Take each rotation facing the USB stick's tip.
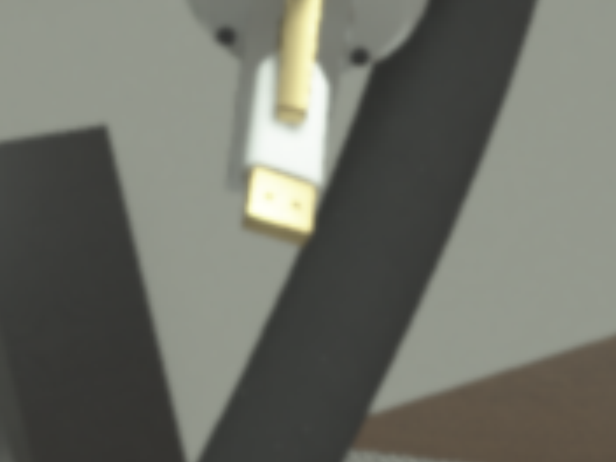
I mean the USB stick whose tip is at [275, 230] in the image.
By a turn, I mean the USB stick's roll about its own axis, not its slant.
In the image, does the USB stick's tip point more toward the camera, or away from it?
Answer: toward
